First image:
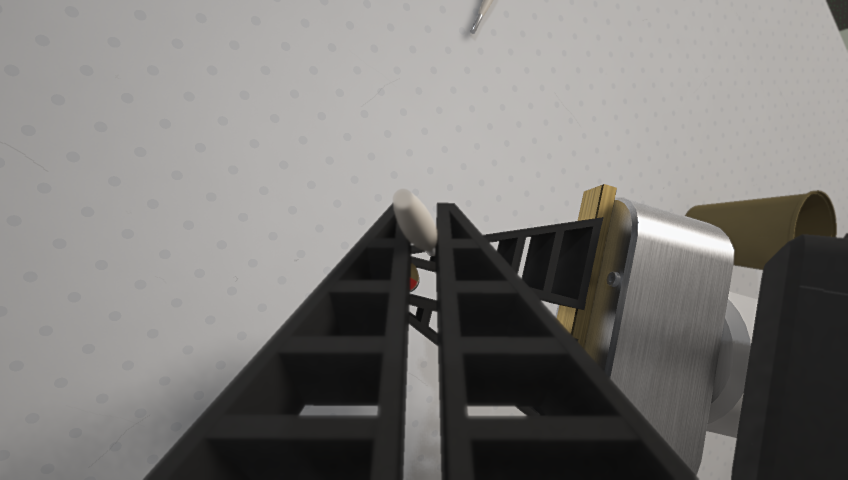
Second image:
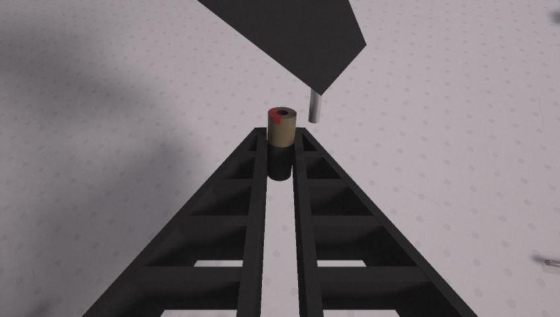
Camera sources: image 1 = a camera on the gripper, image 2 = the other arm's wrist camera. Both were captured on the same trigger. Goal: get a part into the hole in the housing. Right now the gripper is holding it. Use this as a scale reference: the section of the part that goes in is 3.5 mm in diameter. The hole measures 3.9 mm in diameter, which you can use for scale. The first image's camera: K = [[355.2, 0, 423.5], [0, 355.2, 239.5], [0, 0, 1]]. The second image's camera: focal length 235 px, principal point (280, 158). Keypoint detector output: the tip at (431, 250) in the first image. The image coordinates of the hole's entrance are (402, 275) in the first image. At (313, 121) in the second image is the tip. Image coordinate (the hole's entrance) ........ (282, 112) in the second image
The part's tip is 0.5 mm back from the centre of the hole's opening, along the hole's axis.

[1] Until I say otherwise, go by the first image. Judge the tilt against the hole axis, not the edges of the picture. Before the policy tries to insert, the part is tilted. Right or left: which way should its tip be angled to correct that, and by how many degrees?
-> Left, 5 degrees
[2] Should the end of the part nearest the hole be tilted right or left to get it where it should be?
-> left
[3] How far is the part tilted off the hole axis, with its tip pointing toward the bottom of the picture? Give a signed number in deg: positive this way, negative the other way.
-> 0
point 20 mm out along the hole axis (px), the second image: (286, 46)
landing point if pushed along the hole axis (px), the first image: (431, 250)
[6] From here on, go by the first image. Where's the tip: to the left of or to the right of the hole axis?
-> right
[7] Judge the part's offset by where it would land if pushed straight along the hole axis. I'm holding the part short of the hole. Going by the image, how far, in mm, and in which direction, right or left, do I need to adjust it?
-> 8.6 mm, left
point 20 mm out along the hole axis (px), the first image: (397, 271)
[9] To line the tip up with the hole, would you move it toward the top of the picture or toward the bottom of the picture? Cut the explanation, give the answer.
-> down
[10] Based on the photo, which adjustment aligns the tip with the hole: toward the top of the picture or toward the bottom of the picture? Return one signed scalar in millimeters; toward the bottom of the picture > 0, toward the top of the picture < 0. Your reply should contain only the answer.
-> 7.6
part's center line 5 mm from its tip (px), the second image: (315, 105)
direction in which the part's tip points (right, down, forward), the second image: [-0.02, 0.86, 0.50]
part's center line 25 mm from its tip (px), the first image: (423, 236)
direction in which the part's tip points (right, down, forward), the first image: [0.09, 0.16, 0.98]
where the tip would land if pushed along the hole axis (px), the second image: (313, 122)
